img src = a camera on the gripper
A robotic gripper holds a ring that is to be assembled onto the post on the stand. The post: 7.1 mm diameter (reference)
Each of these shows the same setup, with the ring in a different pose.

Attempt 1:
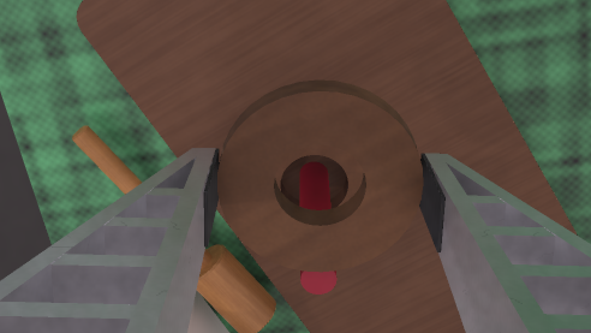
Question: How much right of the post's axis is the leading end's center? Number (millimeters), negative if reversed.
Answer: 1.2
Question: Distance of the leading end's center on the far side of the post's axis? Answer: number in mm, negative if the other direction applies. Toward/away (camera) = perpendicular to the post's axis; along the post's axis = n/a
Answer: -24.6
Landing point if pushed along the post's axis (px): (319, 169)

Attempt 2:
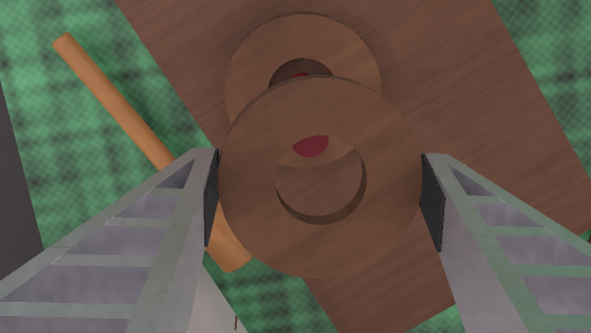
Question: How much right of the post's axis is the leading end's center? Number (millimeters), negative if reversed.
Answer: 0.7
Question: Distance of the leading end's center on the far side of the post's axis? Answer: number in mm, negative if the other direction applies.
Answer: 5.6
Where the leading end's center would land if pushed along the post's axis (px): (317, 167)

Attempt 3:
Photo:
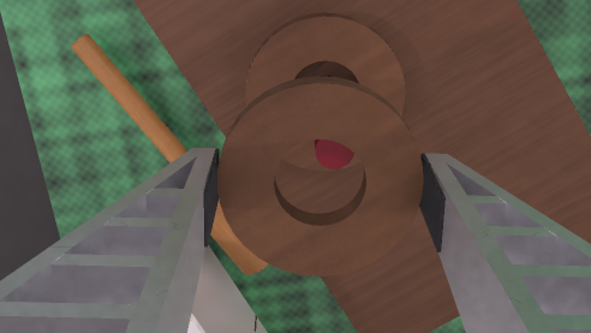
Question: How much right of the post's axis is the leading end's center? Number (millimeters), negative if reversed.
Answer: -3.4
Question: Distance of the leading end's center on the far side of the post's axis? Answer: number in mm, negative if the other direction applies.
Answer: 3.6
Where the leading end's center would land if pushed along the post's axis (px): (319, 171)

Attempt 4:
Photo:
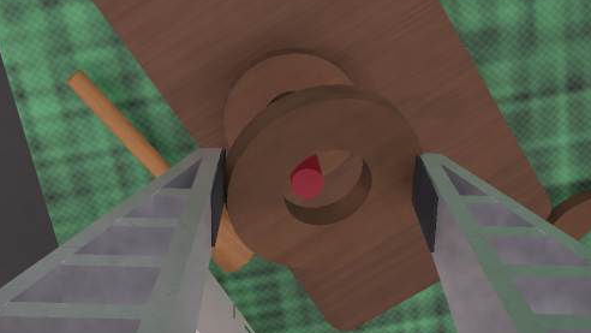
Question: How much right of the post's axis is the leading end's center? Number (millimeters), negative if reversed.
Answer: 3.0
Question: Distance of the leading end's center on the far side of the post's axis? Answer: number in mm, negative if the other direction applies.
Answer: -13.8
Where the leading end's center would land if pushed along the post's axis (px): (307, 123)
